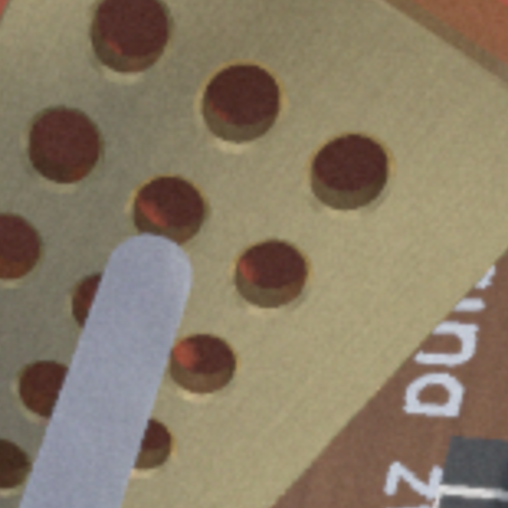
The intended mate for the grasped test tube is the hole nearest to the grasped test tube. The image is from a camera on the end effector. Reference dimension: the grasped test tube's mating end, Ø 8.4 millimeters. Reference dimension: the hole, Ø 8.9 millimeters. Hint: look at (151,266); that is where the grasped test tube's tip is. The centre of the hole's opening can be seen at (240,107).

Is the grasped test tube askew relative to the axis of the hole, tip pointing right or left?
Right
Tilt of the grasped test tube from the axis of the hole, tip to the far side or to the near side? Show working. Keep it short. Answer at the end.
Tip at (151,266)
30 mm back along its center line: (70,505)
If it were straight, that would be at (101,444)
The difference has a component of 73.2 px to the far side
At about 9.66 px/mm, that's 73.2 / 9.66 = 7.6 mm
Its back end leans asin(7.6 / 30) = 15° that way, so its tip points to the near side
Final answer: Near side
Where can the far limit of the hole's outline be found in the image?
(229,145)
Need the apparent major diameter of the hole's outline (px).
83
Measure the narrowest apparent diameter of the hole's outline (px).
77
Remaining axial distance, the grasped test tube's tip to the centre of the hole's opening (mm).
38.3 mm
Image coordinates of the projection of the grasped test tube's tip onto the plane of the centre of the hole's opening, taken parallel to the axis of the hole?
(198,102)
